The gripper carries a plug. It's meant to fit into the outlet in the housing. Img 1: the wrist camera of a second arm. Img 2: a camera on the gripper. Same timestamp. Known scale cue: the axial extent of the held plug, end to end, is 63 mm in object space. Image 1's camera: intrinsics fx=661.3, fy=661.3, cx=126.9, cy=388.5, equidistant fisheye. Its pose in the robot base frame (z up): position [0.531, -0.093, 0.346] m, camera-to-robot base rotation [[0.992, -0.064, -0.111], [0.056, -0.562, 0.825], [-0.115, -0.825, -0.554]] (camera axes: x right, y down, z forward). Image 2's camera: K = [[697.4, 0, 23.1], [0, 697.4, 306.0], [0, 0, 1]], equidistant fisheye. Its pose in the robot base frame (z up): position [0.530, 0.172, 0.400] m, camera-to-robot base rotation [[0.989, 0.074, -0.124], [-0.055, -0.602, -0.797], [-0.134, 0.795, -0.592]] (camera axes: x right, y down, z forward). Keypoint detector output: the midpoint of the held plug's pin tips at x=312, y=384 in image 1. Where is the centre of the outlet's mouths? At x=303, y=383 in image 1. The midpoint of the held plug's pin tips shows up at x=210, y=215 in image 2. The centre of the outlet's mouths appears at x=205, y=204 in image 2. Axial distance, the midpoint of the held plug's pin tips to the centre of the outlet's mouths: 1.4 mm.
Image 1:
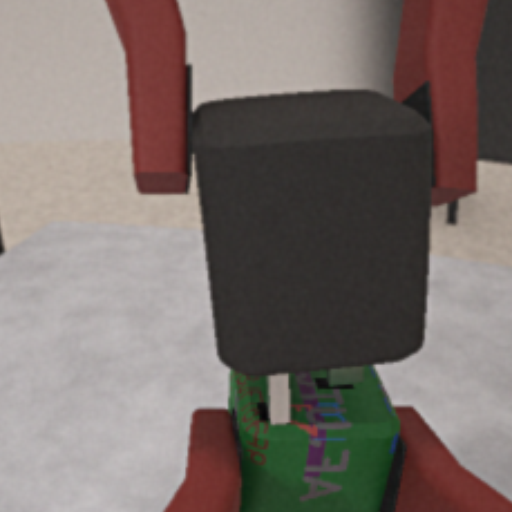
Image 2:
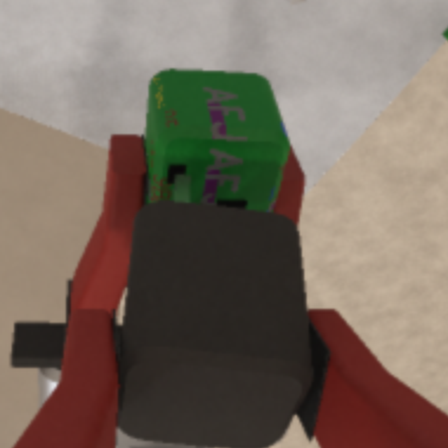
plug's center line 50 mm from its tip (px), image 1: x=305, y=171
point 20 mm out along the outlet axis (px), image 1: x=311, y=307
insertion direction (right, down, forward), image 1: [0.05, 0.83, 0.55]
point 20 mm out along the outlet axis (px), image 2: x=213, y=257
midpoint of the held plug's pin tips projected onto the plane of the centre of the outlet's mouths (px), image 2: x=210, y=211
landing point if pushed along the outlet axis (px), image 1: x=312, y=389
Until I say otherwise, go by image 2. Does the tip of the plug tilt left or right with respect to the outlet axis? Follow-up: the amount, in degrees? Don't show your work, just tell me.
right, 6 degrees
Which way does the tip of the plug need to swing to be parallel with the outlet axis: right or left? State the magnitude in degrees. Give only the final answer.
left, 6 degrees
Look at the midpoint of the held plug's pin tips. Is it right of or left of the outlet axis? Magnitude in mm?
right, 1.0 mm
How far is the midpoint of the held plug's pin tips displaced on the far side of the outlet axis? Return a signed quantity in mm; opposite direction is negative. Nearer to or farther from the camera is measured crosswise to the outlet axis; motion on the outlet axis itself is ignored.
2.9
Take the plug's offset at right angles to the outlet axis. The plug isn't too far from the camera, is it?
Yes, it is.
